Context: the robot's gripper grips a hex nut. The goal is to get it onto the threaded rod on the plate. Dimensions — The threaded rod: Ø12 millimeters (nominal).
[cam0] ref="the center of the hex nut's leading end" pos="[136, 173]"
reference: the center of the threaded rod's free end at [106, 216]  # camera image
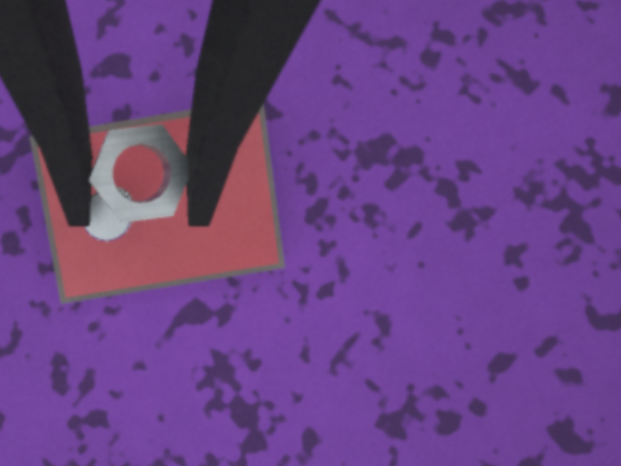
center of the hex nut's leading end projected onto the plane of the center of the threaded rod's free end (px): [136, 173]
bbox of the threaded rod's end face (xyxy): [81, 191, 131, 241]
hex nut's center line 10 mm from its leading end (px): [141, 173]
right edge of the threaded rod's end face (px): [131, 216]

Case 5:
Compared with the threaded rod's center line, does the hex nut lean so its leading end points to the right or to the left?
left

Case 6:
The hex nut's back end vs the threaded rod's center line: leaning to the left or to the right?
right

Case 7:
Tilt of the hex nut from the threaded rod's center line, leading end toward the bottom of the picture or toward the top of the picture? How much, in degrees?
0.2° up

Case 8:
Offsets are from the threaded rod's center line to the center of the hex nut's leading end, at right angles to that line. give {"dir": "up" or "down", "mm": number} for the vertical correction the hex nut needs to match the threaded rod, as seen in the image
{"dir": "down", "mm": 10}

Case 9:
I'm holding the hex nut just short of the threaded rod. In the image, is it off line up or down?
up

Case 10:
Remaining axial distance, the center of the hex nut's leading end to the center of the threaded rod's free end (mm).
Unclear from nearly end-on: about 0 to 11 mm. A look from the side would help.
